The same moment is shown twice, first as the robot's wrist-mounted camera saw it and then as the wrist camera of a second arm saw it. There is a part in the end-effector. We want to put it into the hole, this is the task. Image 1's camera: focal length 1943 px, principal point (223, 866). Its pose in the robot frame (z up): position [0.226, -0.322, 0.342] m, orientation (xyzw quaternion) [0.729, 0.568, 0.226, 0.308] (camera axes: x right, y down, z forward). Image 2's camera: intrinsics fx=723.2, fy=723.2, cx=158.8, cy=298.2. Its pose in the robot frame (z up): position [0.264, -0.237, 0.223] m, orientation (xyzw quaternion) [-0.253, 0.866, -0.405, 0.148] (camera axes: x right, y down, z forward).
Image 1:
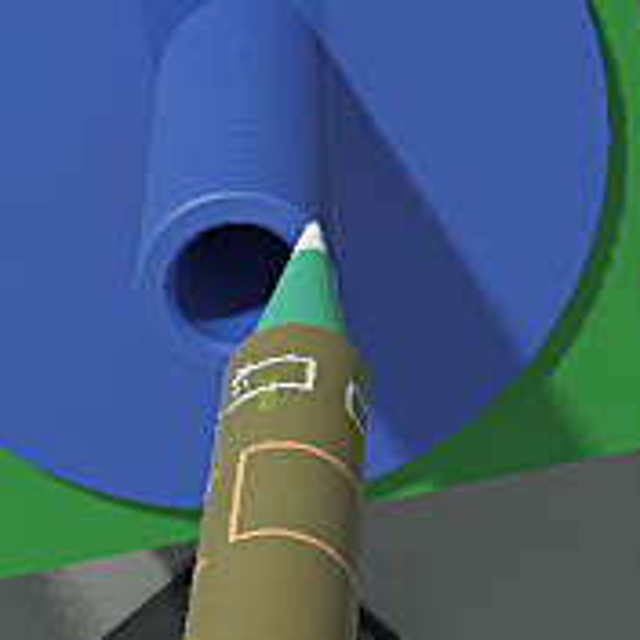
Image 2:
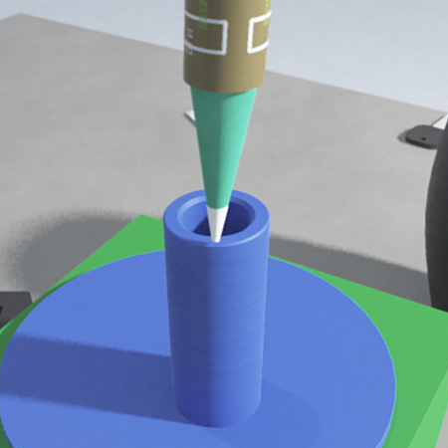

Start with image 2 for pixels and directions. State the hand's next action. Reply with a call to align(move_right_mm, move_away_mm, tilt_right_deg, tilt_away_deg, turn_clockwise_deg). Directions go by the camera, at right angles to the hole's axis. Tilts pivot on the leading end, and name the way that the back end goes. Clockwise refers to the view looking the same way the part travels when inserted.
align(0.2, 11.5, -3, -2, 0)
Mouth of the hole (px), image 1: (238, 289)
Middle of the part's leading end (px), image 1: (313, 229)
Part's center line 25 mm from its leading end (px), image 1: (301, 343)
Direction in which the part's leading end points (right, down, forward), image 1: [0.08, -0.70, 0.71]
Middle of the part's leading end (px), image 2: (215, 240)
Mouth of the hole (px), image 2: (216, 214)
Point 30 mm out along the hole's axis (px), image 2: (215, 81)
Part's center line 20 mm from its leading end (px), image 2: (220, 149)
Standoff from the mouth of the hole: 1 mm
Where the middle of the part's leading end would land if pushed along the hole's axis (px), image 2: (215, 245)
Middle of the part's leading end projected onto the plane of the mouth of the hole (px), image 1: (313, 224)
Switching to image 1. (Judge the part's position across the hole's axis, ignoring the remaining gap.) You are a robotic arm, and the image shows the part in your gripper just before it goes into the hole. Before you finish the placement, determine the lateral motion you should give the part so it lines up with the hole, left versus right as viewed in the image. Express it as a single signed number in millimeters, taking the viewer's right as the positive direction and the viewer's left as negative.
-8 mm
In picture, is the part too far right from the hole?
Yes
